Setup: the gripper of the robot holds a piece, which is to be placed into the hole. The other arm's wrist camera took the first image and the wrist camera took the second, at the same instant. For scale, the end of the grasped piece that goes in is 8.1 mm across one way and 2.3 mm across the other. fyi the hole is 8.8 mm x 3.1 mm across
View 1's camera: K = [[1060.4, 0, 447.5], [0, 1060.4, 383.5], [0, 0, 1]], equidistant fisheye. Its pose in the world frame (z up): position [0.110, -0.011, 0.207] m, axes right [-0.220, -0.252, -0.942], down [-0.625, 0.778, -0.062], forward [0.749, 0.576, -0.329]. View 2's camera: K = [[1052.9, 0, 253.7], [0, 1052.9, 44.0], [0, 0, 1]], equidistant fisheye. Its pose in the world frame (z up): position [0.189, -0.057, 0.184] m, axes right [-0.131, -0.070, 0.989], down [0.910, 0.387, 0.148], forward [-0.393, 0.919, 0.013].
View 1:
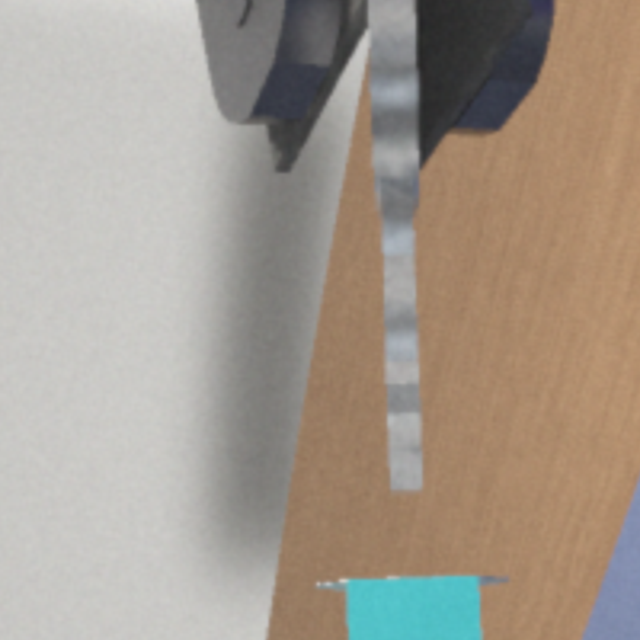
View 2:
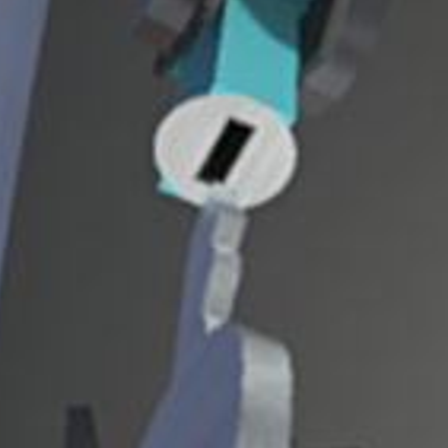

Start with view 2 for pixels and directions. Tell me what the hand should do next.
It's lined up and straight, so slide it straight in.
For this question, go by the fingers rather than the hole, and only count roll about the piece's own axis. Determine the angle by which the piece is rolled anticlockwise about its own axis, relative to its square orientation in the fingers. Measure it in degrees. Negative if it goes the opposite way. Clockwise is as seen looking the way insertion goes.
-24.4
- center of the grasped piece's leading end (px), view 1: (406, 491)
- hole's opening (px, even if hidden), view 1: (412, 584)
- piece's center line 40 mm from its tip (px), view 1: (392, 19)
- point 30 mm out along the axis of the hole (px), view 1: (400, 197)
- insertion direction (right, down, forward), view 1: [0.04, 0.97, -0.24]
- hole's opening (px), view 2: (224, 153)
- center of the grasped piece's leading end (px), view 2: (221, 195)
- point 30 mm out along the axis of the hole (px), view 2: (199, 376)
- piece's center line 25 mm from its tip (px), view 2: (201, 393)
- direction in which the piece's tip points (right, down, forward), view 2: [0.04, -0.49, 0.87]
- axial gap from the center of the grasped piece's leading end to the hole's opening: 6.8 mm
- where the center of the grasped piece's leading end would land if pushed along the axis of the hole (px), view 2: (226, 154)
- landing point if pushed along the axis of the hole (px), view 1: (410, 584)
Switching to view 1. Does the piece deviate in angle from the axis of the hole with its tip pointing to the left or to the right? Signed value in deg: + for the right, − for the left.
+0.2
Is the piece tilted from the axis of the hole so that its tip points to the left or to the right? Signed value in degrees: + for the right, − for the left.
+0.2
